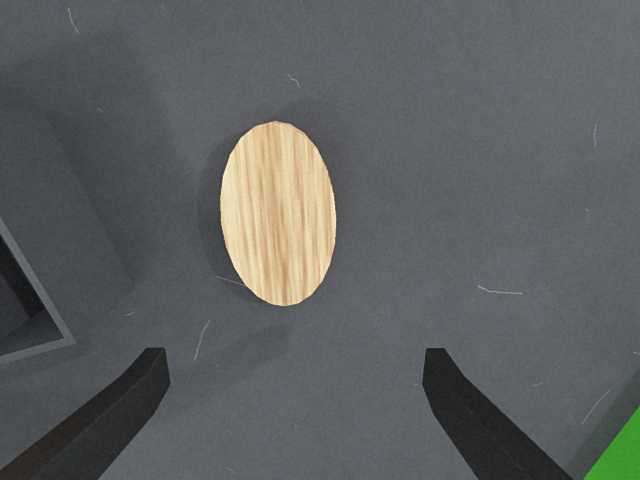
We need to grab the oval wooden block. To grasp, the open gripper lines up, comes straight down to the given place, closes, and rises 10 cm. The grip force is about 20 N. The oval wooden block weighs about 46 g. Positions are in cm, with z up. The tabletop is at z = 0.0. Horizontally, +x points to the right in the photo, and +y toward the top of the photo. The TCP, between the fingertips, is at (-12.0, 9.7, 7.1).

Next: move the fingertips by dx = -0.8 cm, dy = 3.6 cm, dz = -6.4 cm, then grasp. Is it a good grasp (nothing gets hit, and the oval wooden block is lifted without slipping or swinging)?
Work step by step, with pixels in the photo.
Open fingertips: (188, 236) and (384, 237)
Their height above the table: 0.7 cm
Way in: clear.
The fingers overlap it by 1.0 cm from their tips.
Width at the pads: 5.8 cm
Once gripped, the pads press on it about 5° from head-on.
Weight: about 46 g
Center of mass: (280, 217), 1.1 cm horizontally from the middle of where it's gripped
The pads can hold that.
Answer: Yes.

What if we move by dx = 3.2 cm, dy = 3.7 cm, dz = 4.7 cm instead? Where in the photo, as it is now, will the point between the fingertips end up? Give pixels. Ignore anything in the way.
(402, 365)

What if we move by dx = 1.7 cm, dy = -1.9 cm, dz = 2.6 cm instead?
(337, 455)
